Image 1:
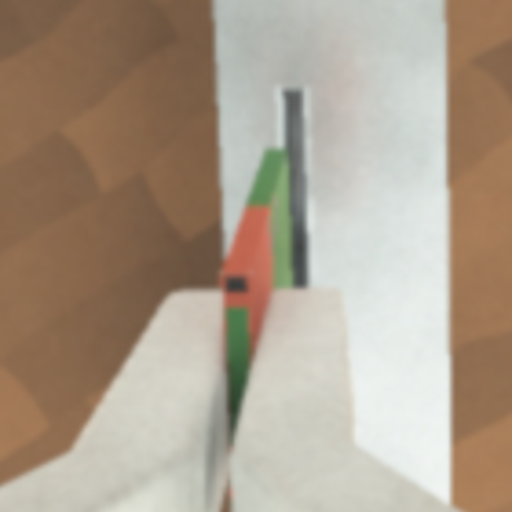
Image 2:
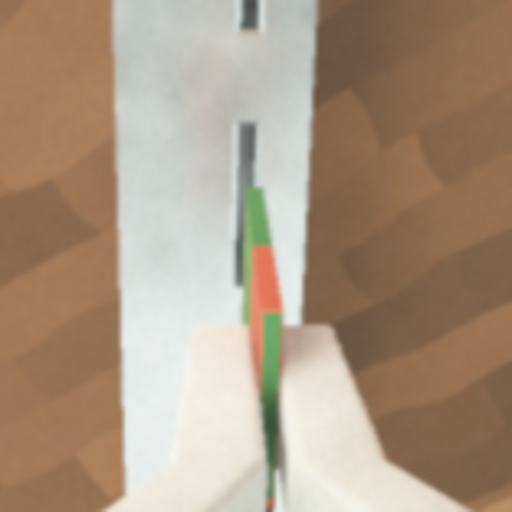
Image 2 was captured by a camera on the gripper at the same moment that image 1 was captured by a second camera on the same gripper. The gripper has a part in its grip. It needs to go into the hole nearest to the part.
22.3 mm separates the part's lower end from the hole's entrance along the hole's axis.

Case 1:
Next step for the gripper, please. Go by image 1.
It's lined up and straight, so push it straight in.

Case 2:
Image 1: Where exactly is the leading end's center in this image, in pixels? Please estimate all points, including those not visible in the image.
(280, 263)

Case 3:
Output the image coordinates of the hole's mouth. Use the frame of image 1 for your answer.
(295, 192)

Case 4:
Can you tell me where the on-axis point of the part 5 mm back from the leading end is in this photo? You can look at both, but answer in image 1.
(276, 283)

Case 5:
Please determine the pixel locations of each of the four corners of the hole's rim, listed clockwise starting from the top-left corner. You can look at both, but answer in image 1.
(281, 90), (303, 90), (309, 290), (288, 291)

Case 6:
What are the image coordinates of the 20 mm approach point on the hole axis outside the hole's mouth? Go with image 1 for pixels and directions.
(282, 256)

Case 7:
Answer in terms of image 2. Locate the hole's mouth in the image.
(245, 210)

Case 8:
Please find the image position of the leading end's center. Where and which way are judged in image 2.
(251, 279)

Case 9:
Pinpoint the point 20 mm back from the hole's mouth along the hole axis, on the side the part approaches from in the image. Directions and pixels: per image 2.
(250, 270)

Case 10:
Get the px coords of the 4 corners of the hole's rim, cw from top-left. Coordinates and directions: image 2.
(238, 125), (256, 125), (251, 289), (234, 289)

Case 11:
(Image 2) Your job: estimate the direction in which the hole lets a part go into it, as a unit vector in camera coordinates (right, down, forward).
[0.01, -0.46, 0.89]

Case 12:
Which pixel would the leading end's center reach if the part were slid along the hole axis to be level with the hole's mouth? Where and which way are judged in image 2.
(244, 211)

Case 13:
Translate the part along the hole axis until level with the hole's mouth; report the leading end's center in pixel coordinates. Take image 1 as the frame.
(296, 190)

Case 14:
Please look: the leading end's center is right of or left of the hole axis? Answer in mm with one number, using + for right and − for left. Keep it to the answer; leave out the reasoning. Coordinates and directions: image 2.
-0.1
